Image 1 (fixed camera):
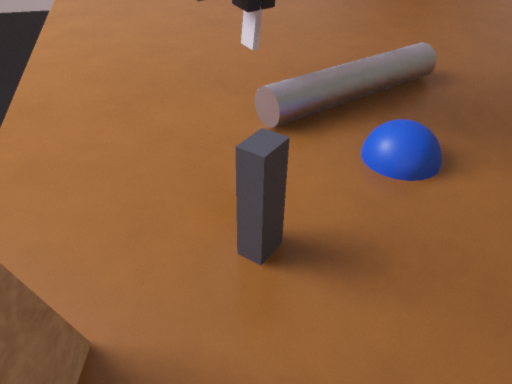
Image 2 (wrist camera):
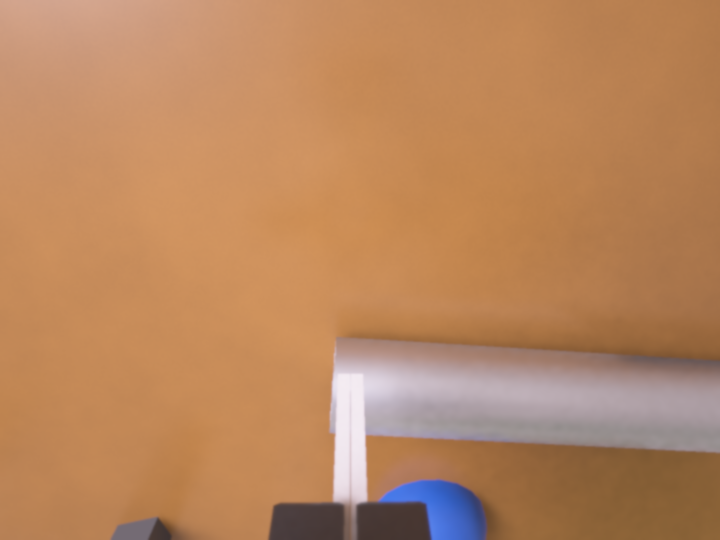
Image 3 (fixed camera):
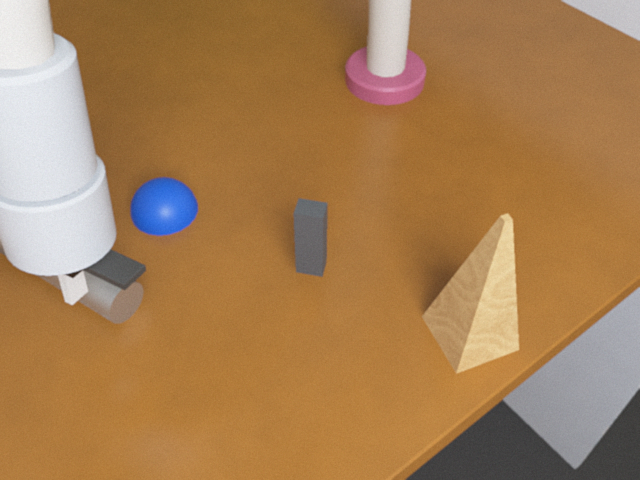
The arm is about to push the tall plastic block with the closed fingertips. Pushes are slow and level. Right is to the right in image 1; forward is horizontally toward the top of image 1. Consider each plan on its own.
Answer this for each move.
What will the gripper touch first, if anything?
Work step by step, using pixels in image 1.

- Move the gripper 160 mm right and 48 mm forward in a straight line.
Path of the gripper's tip: [249, 46] to [416, 32]
Height above the table: 62 mm to 62 mm
Nothing is in the way.
Answer: Nothing

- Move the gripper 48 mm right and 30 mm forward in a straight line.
Path of the gripper's tip: [249, 46] to [301, 36]
Height above the table: 62 mm to 62 mm
Nothing is in the way.
Answer: Nothing
